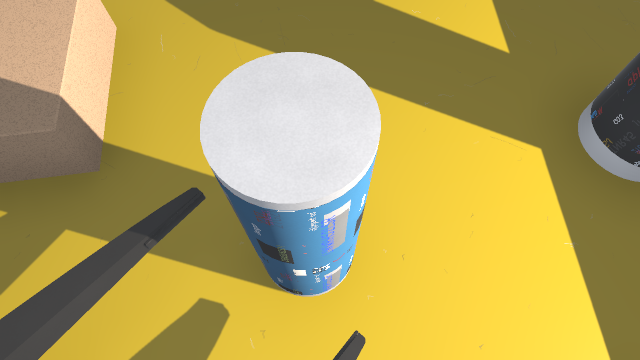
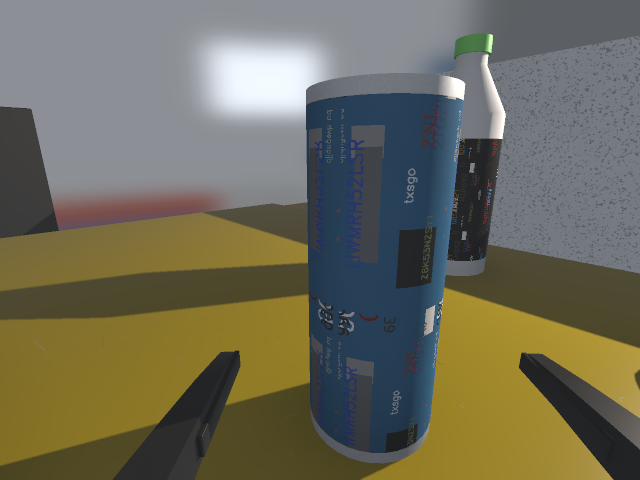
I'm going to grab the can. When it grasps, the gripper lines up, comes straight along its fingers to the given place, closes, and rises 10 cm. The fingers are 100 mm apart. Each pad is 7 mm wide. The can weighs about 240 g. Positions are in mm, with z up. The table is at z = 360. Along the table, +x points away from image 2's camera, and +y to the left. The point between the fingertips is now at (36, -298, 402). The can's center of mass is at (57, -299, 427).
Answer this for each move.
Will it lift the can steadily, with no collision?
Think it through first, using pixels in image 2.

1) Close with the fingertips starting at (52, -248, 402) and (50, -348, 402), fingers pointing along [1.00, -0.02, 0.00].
Open fingertips: (249, 335) and (497, 336)
Their height above the table: 42 mm
Way in: clear.
The fingers overlap it by 20 mm from their tips.
Width at the pads: 50 mm
Once gripped, the pads press on it about 20° from head-on.
Weight: about 240 g
Center of mass: (374, 271)
The pads can hold that.
Answer: Yes
